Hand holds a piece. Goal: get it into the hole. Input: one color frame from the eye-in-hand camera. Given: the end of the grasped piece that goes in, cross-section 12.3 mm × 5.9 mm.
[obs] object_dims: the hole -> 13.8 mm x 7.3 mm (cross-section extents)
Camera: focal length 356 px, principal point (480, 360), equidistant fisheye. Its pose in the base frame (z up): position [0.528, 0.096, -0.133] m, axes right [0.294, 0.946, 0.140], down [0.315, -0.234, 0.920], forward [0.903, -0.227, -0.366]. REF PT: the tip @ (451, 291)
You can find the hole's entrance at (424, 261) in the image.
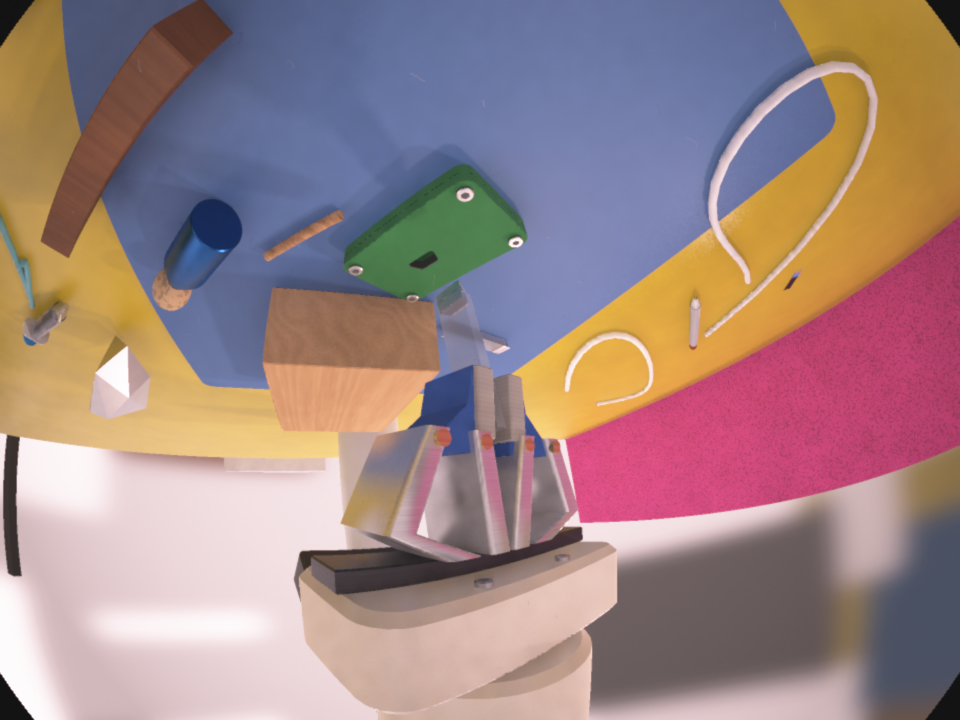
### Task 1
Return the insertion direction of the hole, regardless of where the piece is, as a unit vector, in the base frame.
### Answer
[0.00, 0.00, -1.00]
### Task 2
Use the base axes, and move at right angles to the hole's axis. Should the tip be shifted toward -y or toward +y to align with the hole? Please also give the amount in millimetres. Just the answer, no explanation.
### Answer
-y, 12.0 mm
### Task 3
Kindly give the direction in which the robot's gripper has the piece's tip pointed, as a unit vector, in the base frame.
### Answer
[0.07, -0.12, -0.99]
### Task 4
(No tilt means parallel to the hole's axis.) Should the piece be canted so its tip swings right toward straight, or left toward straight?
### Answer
Right
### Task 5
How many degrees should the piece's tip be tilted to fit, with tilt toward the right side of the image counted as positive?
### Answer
5°
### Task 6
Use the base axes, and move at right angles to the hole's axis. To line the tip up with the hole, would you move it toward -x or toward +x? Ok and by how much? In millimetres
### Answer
+x, 4.4 mm
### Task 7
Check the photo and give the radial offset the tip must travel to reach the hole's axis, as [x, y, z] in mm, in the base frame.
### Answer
[4.4, -12.0, 0.0]
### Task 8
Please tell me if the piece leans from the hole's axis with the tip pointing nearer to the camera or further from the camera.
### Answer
Further
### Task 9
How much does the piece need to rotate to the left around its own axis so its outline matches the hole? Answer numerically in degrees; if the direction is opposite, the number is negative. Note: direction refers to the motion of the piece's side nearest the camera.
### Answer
-5
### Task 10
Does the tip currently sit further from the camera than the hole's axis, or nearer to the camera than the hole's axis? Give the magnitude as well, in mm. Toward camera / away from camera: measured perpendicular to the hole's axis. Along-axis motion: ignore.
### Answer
Nearer, 8.2 mm
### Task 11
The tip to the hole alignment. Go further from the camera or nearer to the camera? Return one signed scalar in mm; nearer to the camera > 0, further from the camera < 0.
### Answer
-8.2
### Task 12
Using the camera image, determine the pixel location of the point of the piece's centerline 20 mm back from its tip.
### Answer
(461, 333)
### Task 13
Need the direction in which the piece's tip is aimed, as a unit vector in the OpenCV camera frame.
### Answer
[-0.23, -0.86, 0.45]
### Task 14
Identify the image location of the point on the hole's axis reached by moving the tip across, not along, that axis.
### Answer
(428, 304)
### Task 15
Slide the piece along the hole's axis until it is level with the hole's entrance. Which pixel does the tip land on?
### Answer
(446, 247)
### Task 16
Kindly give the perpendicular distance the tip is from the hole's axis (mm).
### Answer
12.8 mm
